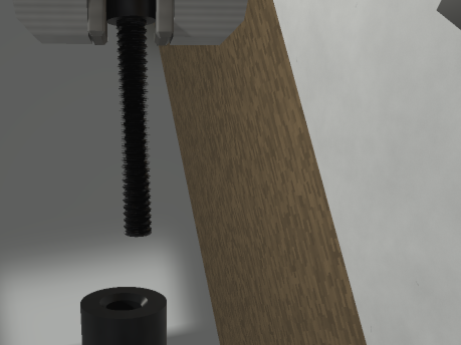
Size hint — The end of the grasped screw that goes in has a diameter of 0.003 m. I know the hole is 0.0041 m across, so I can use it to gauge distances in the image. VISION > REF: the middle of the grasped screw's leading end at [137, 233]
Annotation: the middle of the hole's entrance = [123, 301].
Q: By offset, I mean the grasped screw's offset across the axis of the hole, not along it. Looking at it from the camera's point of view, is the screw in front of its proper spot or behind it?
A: front
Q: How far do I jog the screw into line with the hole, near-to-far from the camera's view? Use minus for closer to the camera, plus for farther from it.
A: +3.0 mm
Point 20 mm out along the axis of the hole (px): [119, 122]
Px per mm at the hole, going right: 8.7
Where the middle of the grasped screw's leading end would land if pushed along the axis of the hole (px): [139, 311]
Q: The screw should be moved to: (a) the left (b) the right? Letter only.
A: a
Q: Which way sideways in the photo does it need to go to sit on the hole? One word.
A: left
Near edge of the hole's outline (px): [123, 308]
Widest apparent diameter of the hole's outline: 36 px
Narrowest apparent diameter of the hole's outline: 13 px
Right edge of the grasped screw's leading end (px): [152, 233]
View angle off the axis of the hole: 68.6°
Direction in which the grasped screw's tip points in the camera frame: [0.03, 0.97, 0.23]
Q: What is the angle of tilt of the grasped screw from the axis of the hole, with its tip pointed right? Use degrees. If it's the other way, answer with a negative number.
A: 0.9
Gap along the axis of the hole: 8.6 mm
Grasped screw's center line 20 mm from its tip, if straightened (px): [134, 28]
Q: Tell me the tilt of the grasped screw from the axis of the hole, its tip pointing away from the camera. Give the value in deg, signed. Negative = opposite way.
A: 0.1
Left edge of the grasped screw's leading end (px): [123, 234]
